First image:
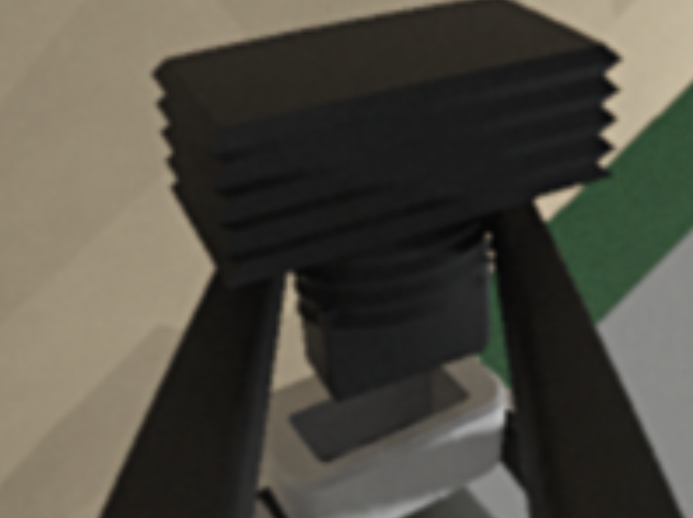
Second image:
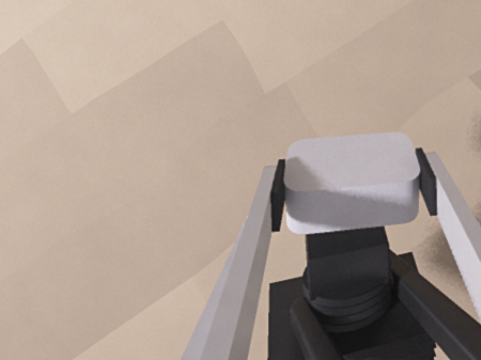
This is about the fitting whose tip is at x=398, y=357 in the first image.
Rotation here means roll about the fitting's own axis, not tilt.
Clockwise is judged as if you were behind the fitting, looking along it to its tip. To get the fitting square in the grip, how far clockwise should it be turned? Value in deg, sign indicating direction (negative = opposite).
26
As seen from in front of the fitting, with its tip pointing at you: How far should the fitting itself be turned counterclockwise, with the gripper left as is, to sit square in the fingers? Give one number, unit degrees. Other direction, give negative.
26
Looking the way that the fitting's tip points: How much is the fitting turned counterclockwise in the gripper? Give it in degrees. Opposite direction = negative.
26
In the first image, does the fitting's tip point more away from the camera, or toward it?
away
